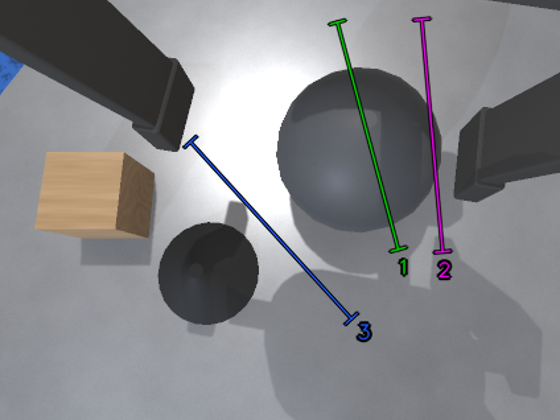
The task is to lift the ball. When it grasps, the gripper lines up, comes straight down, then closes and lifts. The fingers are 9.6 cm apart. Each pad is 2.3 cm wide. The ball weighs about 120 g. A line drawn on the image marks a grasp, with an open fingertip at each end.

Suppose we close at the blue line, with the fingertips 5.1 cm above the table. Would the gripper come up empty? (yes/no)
yes
